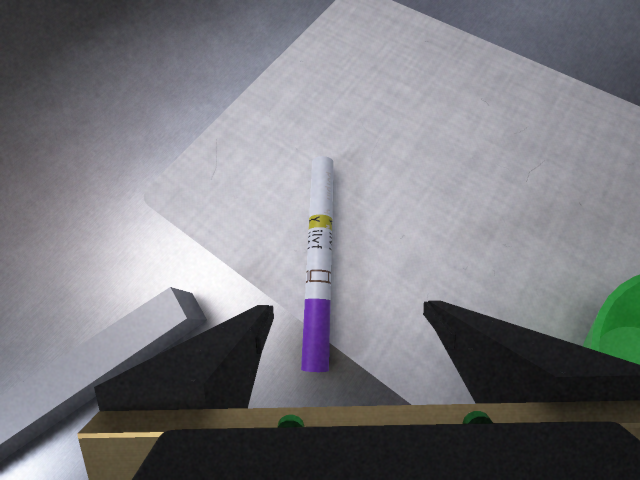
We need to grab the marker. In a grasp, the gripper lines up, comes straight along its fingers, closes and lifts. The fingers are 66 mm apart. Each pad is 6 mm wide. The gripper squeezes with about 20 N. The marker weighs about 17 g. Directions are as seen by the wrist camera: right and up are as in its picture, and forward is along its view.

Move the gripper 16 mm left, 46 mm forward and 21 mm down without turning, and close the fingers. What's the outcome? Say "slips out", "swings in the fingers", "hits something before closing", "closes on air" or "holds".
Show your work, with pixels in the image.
Open fingertips: (260, 325) and (368, 322)
Their height above the table: 8 mm
Way in: clear.
The fingers overlap it by 12 mm from their tips.
Width at the pads: 16 mm
Once gripped, the pads press on it about 5° from head-on.
Weight: about 17 g
Center of mass: (319, 254)
The pads can hold that.
Answer: holds
